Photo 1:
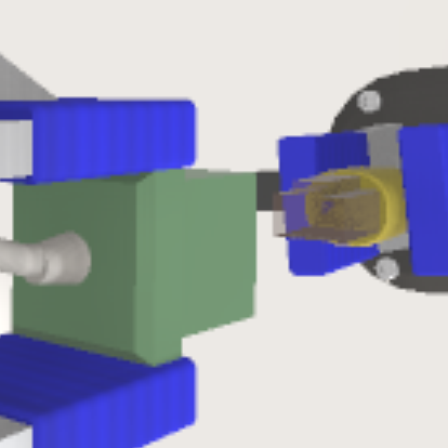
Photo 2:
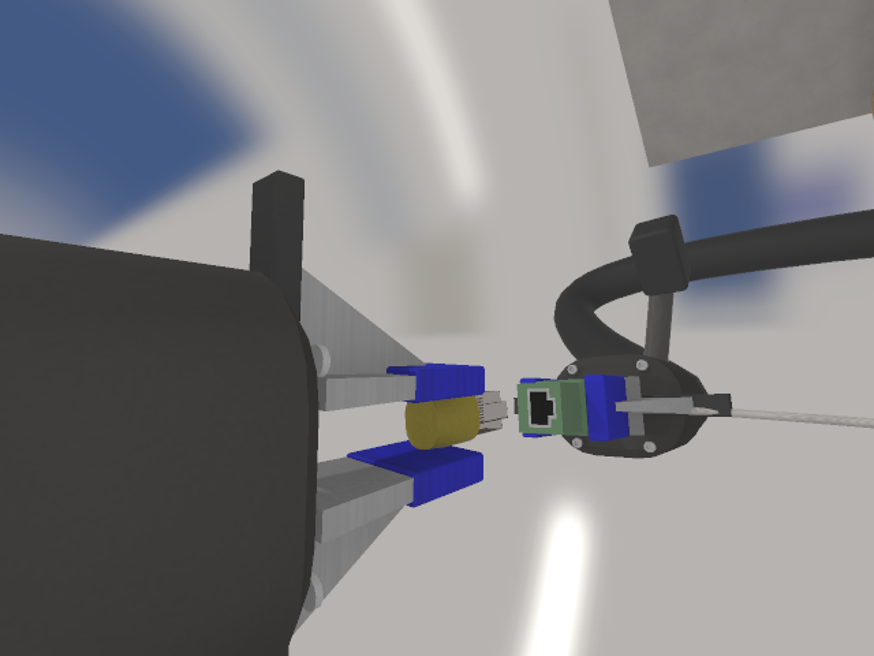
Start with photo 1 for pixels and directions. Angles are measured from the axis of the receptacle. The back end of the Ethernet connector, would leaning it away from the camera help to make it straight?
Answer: No
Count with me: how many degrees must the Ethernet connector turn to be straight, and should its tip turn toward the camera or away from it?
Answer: 4.2 degrees, away from the camera.
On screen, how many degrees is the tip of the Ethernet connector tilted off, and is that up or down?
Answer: 1.7°, down
